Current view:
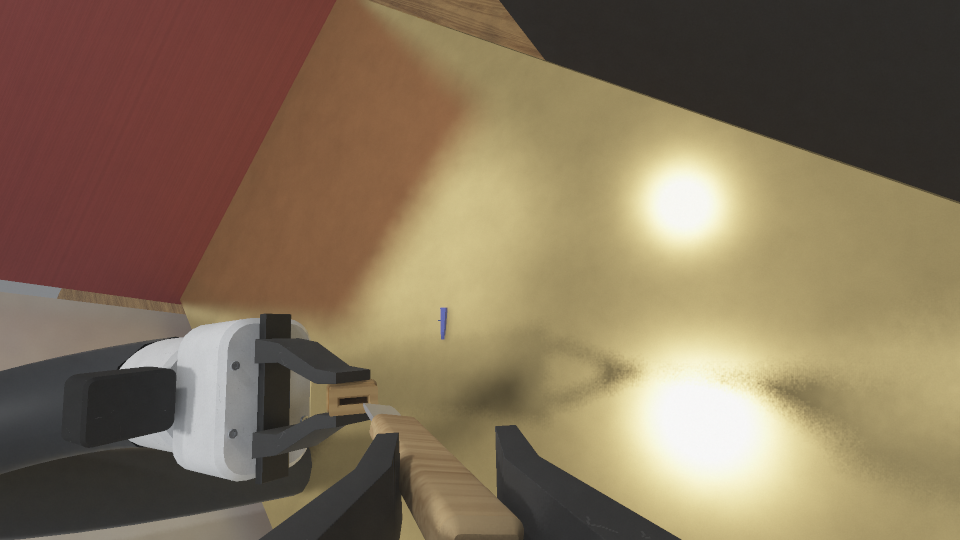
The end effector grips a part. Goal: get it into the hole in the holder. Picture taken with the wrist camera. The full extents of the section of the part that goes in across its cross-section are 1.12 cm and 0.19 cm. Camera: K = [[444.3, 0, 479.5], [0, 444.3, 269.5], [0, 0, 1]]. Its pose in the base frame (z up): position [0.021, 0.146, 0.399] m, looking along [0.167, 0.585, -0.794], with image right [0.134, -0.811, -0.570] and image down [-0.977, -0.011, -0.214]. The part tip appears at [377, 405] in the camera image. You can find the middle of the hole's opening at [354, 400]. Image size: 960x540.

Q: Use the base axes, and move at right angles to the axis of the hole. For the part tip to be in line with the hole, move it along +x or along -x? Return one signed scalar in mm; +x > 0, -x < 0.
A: -1

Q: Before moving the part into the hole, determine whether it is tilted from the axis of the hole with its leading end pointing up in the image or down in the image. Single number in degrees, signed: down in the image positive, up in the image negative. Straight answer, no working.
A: -5

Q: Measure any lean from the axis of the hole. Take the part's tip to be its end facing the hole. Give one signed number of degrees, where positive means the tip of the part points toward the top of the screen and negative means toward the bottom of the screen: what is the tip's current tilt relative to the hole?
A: 5

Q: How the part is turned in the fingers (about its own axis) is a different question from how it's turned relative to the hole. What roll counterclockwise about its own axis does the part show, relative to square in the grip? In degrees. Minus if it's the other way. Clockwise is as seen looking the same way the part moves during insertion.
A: -13

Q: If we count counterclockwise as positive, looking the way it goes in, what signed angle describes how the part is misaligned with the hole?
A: -12°

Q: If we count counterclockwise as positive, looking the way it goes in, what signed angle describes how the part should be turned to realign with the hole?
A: 12°

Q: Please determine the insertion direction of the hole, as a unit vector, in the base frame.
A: [-0.06, 0.79, -0.60]

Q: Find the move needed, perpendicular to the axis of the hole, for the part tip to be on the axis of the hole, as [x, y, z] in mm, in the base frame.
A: [-0.6, 4.9, 6.5]

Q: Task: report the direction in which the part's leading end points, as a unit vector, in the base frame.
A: [0.02, 0.84, -0.55]

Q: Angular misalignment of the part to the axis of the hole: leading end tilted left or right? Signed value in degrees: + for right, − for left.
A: -4

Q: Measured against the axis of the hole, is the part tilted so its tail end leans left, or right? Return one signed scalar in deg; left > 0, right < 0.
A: -4

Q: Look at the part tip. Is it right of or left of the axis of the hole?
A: right

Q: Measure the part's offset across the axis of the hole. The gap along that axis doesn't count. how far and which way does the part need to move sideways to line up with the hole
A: 8 mm left

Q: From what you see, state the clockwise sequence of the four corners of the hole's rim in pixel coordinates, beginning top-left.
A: [339, 398], [368, 396], [368, 403], [339, 405]

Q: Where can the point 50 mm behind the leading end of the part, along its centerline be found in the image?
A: [402, 439]

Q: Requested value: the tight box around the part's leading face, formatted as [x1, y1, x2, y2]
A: [363, 402, 390, 408]

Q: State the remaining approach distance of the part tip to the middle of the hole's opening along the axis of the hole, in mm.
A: Can't tell exactly from nearly end-on: roughly 12 to 34 mm. A side view would help.

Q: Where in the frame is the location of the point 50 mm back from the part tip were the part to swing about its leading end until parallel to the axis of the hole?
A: [392, 424]

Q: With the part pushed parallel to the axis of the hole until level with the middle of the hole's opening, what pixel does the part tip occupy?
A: [373, 401]
